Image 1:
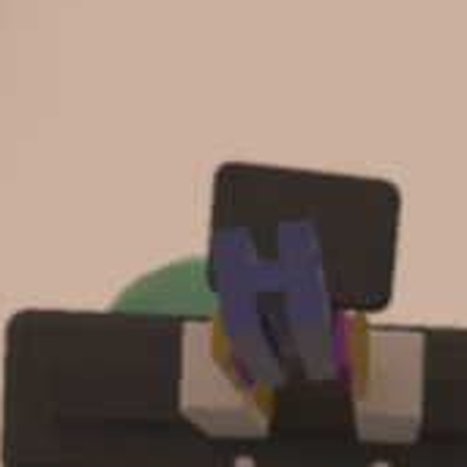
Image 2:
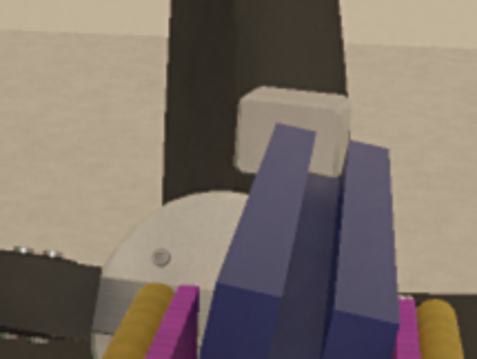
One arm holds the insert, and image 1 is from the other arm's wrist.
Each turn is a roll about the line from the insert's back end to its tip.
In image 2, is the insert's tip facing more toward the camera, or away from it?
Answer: Away
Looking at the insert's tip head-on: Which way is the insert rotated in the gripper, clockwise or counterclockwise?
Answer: Counterclockwise
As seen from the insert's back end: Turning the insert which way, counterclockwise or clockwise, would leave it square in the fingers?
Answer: Counterclockwise
